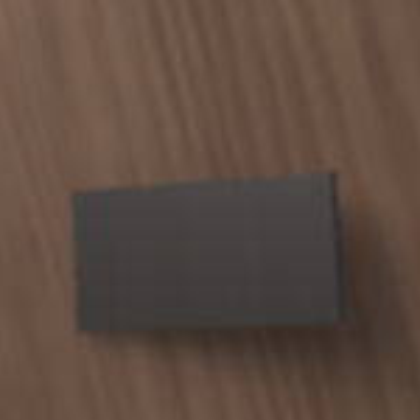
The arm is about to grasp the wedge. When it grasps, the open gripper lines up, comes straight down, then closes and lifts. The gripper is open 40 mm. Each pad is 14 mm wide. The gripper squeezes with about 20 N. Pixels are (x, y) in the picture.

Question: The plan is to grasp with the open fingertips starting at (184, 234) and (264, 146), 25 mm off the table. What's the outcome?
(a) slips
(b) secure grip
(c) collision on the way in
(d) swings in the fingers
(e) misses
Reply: a
